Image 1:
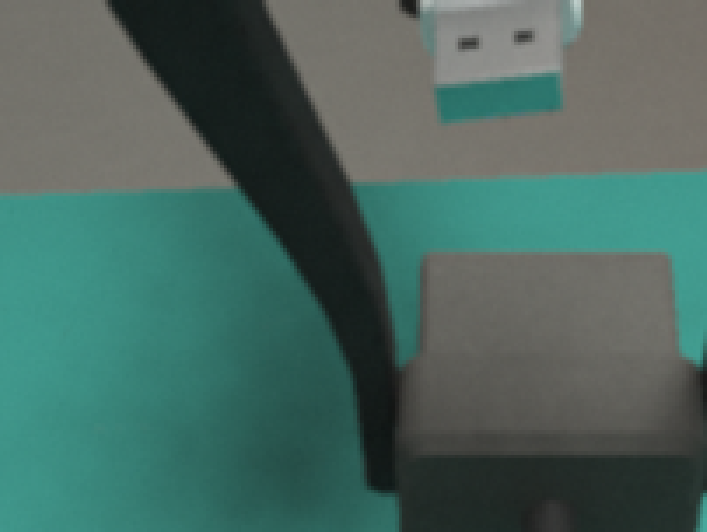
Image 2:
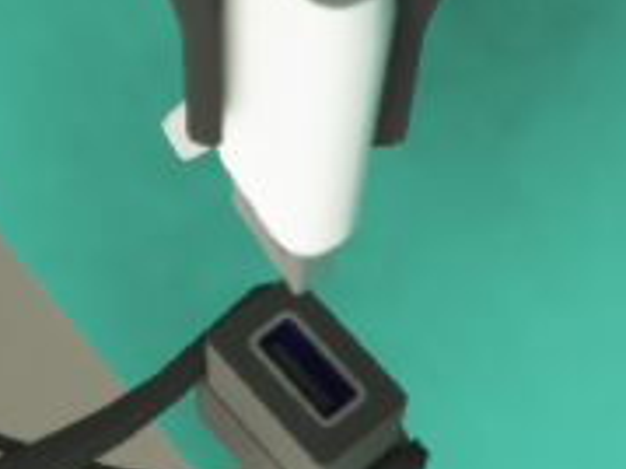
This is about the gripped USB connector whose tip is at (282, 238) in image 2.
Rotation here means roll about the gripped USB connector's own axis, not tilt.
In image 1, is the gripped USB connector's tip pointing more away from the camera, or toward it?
toward

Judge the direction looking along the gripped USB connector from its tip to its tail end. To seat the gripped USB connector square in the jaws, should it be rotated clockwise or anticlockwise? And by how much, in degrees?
anticlockwise, 32°

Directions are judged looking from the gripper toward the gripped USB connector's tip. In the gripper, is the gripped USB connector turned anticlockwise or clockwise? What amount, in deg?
anticlockwise, 32°
